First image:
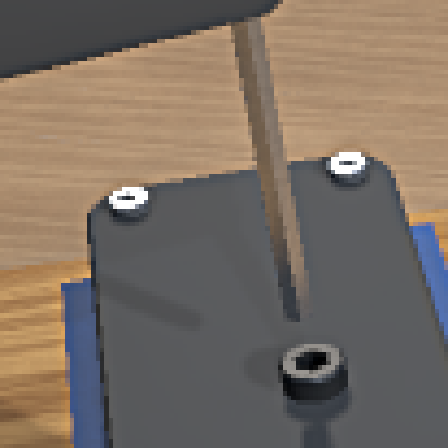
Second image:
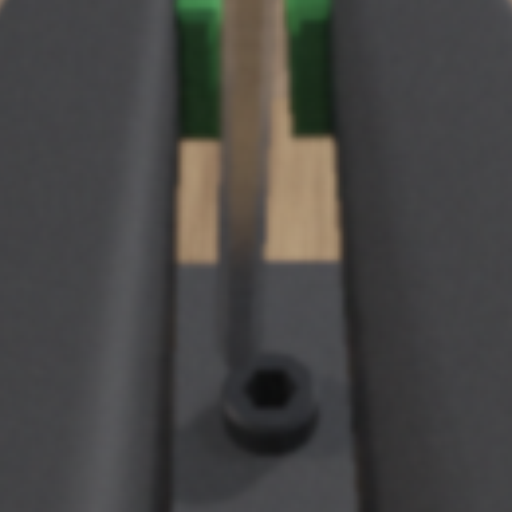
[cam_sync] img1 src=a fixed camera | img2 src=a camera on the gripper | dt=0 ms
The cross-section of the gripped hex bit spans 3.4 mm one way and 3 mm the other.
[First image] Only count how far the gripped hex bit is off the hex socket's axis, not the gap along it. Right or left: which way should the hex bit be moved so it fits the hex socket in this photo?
right

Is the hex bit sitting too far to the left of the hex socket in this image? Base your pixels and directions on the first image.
Yes

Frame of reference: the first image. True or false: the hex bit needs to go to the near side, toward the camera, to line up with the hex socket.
True

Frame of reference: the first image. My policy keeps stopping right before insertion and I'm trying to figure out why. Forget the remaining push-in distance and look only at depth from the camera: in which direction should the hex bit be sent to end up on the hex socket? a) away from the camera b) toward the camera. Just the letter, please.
b

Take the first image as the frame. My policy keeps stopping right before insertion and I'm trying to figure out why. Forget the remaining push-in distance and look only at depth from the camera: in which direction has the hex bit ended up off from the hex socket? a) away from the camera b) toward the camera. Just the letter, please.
a

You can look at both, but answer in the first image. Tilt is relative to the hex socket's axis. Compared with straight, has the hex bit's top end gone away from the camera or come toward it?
Toward

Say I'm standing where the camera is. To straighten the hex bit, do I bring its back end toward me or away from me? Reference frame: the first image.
Away
